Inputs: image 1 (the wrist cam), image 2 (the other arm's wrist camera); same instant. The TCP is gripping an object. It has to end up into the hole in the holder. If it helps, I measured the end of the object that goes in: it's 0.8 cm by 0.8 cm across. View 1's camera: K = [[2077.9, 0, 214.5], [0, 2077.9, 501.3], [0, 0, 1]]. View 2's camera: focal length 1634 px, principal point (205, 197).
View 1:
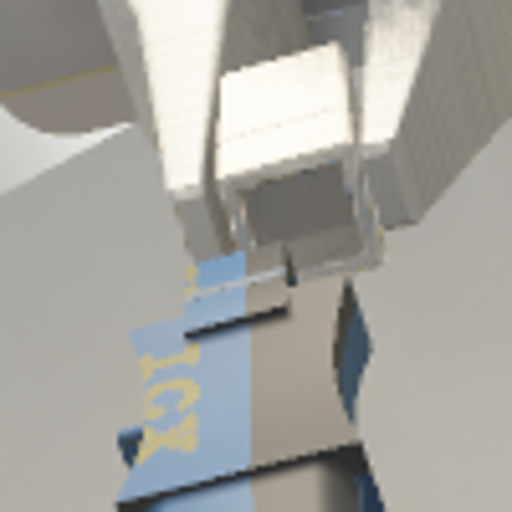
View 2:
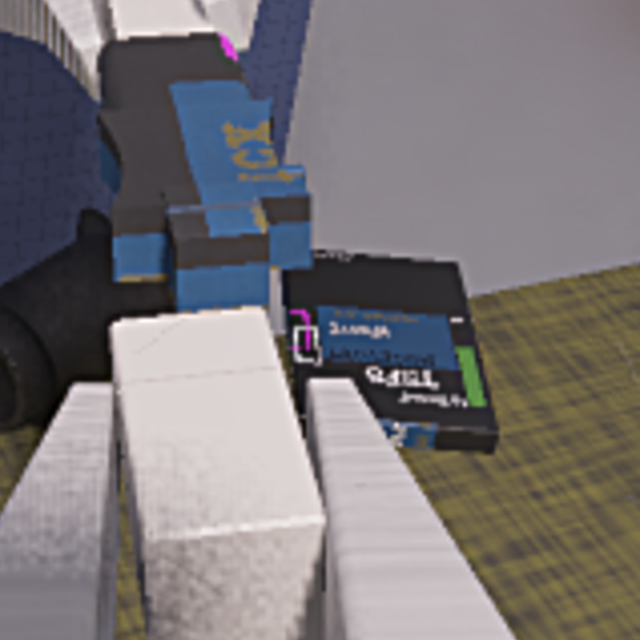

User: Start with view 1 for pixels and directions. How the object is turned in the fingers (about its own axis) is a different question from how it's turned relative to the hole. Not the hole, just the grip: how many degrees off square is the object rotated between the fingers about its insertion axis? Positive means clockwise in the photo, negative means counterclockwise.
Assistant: -17°
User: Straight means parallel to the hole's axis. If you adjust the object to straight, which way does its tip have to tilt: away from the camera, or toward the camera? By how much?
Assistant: Away from the camera, 5 degrees
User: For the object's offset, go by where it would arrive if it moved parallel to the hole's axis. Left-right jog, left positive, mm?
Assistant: -4.4 mm
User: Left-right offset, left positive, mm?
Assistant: 4.4 mm
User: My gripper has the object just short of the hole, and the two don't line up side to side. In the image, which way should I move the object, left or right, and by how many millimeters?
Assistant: Right, 4.4 mm
